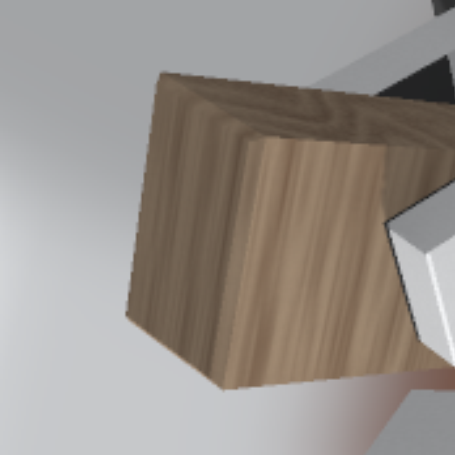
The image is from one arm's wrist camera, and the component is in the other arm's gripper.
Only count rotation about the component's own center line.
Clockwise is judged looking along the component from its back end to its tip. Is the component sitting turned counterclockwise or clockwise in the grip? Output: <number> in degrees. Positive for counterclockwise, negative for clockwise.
-3
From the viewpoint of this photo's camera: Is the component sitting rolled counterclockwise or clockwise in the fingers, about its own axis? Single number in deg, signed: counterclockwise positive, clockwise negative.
3
